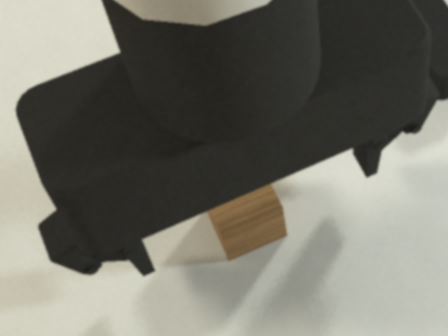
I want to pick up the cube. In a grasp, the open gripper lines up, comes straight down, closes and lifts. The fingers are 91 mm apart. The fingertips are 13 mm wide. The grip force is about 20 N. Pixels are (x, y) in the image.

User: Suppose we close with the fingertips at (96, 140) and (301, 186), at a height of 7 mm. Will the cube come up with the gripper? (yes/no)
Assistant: no
